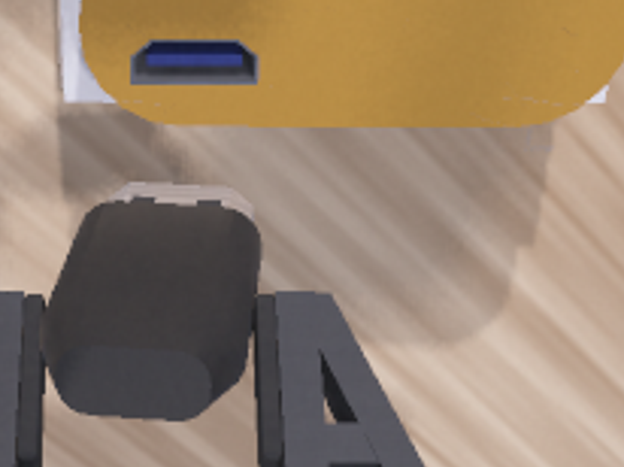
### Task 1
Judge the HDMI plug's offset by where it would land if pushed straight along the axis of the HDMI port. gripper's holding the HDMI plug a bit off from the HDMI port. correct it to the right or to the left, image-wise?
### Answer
to the right
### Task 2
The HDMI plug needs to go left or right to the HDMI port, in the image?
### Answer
Right
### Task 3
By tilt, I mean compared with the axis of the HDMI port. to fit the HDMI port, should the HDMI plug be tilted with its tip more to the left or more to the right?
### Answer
left
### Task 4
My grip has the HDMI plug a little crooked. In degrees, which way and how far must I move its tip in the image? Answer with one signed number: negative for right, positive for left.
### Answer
7.1°
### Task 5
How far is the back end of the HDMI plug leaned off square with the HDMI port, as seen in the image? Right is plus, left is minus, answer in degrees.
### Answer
-7.1°
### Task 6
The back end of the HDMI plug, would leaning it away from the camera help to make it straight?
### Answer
Yes
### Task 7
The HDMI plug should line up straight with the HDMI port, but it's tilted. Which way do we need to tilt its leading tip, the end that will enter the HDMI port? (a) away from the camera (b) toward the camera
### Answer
b
